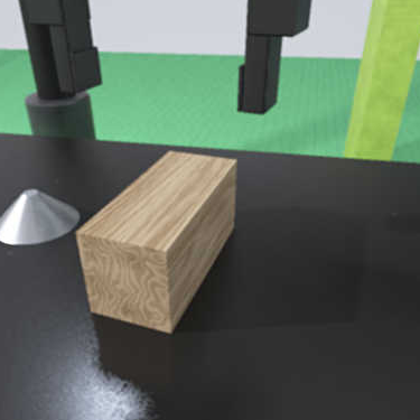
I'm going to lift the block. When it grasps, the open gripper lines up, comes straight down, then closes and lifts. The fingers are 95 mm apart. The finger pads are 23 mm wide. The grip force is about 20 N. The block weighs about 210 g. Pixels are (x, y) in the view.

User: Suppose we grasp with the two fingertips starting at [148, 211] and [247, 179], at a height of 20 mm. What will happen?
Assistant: A finger hits the block on the way in.
